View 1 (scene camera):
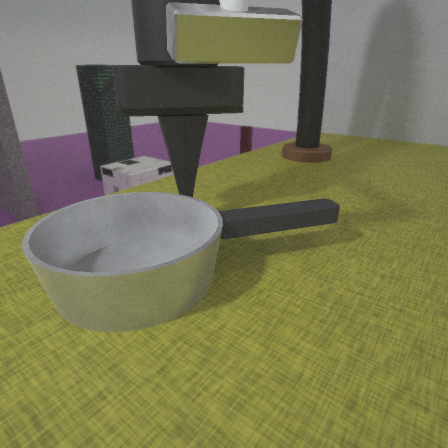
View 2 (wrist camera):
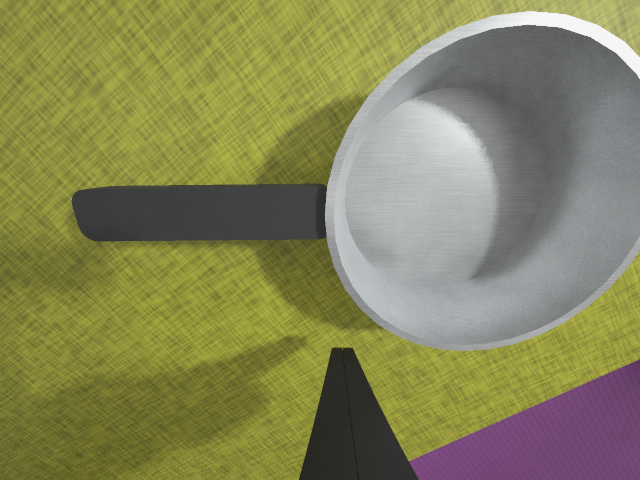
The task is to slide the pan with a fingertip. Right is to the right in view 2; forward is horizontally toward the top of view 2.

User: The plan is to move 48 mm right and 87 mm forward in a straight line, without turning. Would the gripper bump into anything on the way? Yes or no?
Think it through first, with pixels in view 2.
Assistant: Path of the gripper's tip: (342, 351) to (453, 192)
Height above the table: 28 mm to 28 mm
After 25 mm, a finger hits the pan at (391, 331).
Answer: Yes
